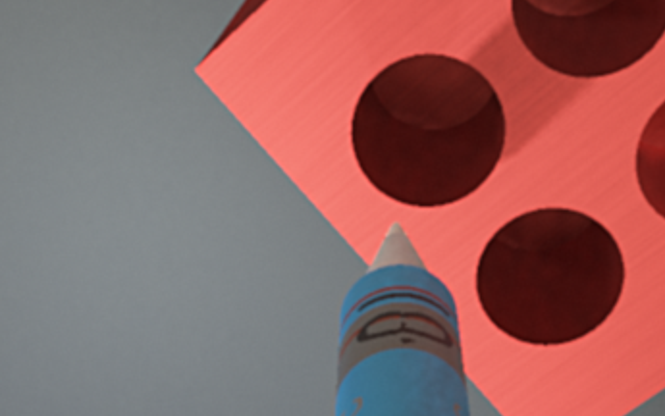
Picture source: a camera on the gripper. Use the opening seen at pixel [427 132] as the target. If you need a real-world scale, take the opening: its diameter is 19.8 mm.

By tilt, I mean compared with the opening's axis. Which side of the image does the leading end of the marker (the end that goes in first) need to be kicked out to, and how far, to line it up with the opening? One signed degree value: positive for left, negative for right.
-4°
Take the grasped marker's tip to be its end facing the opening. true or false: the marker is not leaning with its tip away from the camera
true
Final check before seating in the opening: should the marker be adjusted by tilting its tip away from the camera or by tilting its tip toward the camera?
It should be adjusted by tilting its tip 2° away from the camera.
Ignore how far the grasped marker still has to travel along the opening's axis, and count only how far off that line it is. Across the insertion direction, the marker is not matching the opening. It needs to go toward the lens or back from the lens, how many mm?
Toward the lens, 9.6 mm.
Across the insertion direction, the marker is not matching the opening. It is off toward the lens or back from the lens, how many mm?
Back from the lens, 9.6 mm.
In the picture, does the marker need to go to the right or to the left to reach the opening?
It needs to go to the right.
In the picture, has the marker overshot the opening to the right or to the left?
It has overshot to the left.
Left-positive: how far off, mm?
2.5 mm
